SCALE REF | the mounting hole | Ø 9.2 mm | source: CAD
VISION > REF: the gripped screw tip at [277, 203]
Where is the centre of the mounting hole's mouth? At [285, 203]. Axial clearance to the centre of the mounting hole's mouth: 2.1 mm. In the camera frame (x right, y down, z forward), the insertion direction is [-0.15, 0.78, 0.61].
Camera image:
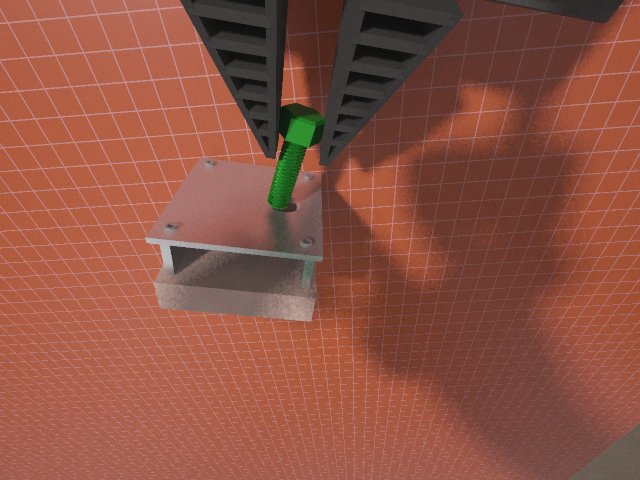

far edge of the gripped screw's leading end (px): [278, 197]
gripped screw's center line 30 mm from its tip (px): [301, 125]
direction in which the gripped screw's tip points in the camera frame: [-0.32, 0.72, 0.62]
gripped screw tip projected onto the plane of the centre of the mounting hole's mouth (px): [277, 207]
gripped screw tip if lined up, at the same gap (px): [285, 198]
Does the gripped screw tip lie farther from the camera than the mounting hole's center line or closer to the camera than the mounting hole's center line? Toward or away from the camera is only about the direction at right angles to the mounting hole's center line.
closer
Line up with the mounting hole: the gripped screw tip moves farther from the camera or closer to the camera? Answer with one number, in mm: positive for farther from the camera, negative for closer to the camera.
3
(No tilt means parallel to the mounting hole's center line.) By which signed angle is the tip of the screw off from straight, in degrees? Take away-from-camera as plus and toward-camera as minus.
+3°
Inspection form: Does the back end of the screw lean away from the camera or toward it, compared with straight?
The back end leans 3° toward the camera.
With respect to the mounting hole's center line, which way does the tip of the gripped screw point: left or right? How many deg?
left, 10°
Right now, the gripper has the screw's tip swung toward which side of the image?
Left
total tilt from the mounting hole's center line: 11°
